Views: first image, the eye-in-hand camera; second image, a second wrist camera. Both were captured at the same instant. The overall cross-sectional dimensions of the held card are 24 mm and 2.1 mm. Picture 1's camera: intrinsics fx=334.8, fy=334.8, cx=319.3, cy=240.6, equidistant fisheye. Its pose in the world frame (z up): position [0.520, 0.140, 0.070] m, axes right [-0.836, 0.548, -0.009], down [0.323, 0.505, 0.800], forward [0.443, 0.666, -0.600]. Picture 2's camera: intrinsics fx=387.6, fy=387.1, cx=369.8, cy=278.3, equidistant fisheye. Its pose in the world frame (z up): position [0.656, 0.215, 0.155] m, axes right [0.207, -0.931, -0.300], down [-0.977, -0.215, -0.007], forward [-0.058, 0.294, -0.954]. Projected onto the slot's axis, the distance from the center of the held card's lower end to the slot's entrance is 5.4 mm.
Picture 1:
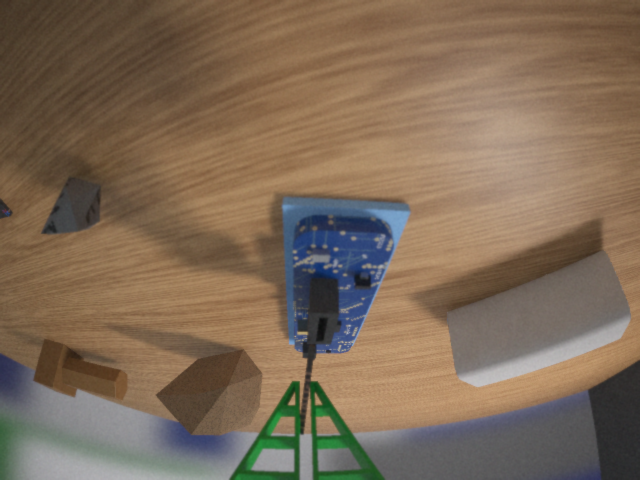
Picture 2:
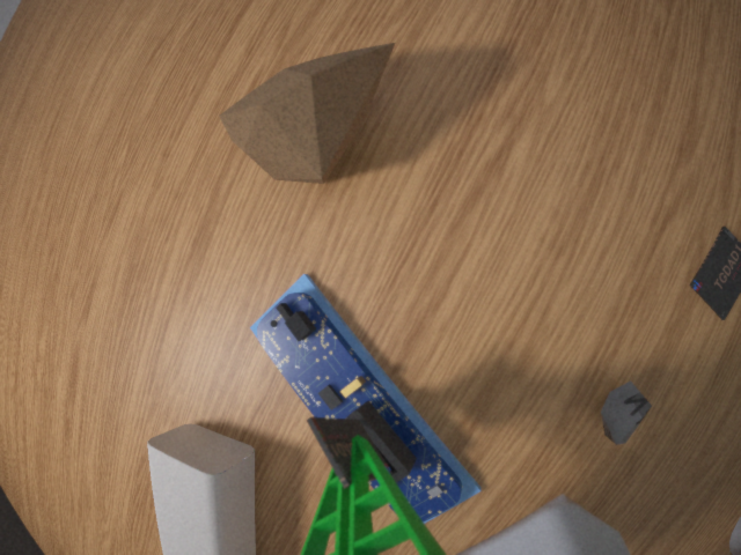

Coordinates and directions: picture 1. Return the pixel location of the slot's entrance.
[321, 330]

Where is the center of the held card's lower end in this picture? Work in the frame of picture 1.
[312, 345]

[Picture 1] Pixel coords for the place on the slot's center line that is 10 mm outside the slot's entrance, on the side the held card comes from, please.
[321, 355]

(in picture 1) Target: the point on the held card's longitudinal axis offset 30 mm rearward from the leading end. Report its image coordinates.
[302, 421]

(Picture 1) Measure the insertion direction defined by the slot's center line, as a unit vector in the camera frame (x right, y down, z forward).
[0.01, -0.80, 0.60]

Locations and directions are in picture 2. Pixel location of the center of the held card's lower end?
[373, 447]

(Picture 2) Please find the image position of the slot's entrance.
[374, 449]

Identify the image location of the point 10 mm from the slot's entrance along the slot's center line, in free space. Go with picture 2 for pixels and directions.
[365, 460]

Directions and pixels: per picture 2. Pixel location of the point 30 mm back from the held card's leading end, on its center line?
[330, 451]

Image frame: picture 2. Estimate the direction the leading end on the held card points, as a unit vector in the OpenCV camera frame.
[0.43, 0.34, 0.84]

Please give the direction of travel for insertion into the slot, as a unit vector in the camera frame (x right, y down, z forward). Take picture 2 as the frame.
[0.30, 0.01, 0.95]

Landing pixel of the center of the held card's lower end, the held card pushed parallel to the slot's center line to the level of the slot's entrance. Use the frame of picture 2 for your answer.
[377, 442]

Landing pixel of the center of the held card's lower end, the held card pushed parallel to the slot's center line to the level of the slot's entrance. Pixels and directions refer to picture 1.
[312, 331]

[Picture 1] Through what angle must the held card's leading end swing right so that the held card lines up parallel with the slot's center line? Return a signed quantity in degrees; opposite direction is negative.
-6.4

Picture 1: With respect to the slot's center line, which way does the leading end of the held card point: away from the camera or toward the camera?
Toward

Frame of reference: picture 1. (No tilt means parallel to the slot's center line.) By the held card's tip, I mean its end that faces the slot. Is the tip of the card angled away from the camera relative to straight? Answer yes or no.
no

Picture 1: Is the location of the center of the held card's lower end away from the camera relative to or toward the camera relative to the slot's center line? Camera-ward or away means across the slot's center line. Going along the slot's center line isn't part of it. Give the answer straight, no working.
Away
